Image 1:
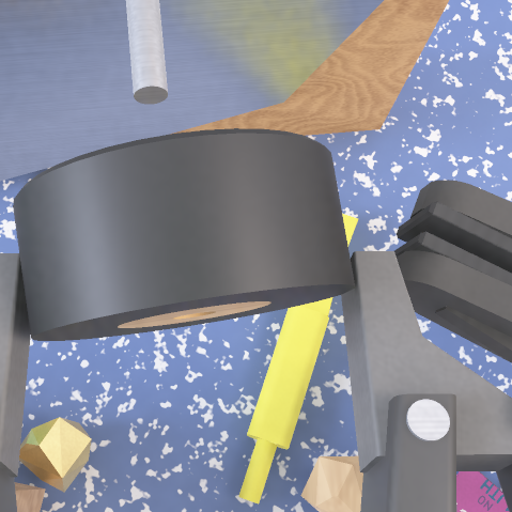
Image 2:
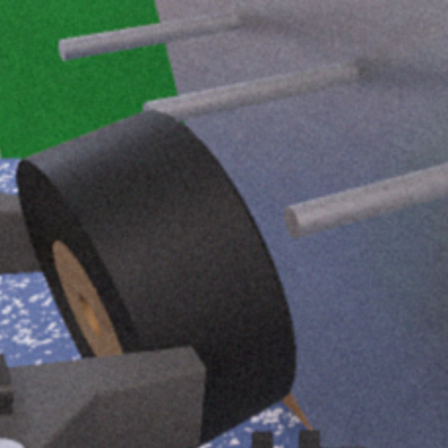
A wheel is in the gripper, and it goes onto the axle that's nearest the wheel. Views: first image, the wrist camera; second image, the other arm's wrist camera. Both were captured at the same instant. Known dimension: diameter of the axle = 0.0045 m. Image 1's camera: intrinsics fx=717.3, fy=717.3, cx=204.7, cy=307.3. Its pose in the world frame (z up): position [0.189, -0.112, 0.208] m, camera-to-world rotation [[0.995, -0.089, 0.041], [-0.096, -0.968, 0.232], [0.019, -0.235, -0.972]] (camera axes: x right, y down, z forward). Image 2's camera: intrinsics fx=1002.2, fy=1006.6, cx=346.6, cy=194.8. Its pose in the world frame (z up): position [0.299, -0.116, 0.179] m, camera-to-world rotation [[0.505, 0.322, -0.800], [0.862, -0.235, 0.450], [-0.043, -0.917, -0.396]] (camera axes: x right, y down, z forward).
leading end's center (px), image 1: (173, 183)
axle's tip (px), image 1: (150, 95)
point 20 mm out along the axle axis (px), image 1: (163, 239)
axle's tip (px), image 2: (291, 222)
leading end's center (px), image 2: (213, 255)
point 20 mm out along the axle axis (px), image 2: (151, 262)
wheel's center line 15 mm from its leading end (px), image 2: (105, 307)
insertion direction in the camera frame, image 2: [0.86, -0.23, 0.45]
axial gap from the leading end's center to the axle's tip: 12 mm
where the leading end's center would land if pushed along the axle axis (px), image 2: (298, 231)
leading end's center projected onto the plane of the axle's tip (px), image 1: (165, 96)
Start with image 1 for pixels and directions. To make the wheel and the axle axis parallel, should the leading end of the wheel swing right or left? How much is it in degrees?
right, 4°
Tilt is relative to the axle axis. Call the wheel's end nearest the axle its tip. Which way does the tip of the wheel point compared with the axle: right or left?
Left
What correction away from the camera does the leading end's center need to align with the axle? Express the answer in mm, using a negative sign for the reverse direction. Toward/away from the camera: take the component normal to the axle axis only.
-1
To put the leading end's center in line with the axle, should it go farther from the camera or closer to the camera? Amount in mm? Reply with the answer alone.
closer, 1 mm
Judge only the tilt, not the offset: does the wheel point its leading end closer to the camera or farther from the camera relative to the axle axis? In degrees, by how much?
closer, 9°
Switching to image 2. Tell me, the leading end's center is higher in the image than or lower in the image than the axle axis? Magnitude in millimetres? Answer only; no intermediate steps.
lower, 1 mm
